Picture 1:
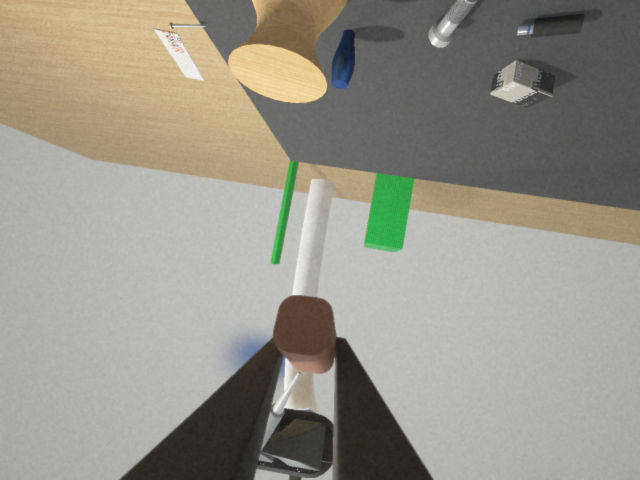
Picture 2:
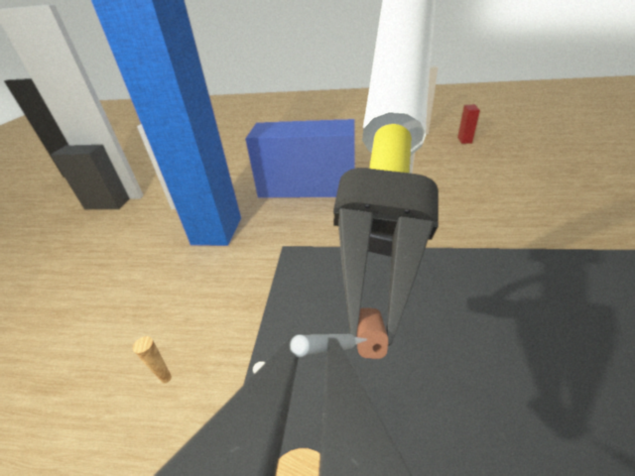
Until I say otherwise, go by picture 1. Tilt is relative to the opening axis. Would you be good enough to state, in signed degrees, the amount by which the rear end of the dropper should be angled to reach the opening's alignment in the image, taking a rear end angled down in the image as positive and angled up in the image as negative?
-21°
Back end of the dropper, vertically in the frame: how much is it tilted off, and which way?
21°, down
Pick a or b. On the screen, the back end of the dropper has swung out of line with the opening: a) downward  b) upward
a
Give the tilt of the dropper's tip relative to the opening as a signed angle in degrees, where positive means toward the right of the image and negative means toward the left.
+25°
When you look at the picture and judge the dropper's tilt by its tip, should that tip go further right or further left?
The tip should go further left.
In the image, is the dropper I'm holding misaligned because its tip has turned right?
Yes
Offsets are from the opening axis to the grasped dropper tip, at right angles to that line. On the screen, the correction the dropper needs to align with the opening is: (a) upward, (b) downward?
(a) upward
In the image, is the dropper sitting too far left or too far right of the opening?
Left
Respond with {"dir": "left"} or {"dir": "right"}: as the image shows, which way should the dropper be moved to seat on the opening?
{"dir": "right"}
